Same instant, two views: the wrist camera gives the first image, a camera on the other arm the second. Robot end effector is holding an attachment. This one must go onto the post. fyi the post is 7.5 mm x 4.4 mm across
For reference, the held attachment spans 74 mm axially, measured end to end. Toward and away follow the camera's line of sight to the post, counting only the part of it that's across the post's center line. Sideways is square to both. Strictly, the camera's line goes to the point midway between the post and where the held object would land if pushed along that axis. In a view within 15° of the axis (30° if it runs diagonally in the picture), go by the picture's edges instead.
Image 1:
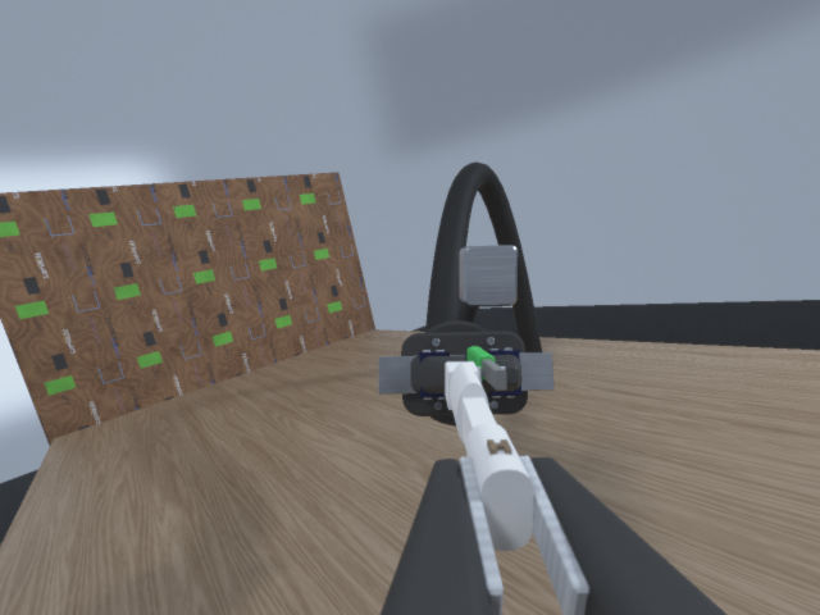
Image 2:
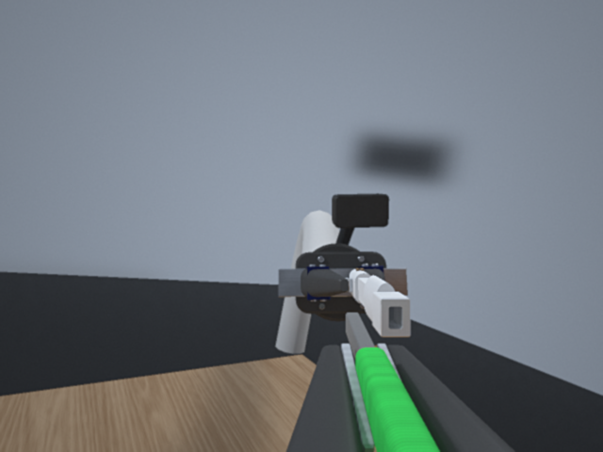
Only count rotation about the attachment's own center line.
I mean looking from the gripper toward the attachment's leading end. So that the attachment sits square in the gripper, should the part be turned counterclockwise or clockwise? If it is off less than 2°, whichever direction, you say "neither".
neither
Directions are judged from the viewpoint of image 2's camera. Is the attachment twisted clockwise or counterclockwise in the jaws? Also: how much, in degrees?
0.3° clockwise
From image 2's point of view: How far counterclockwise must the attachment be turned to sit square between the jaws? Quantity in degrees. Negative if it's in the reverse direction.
0.3
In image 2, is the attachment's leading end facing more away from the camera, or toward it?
Toward
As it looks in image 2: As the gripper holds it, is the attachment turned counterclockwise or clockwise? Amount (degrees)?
0.3° clockwise
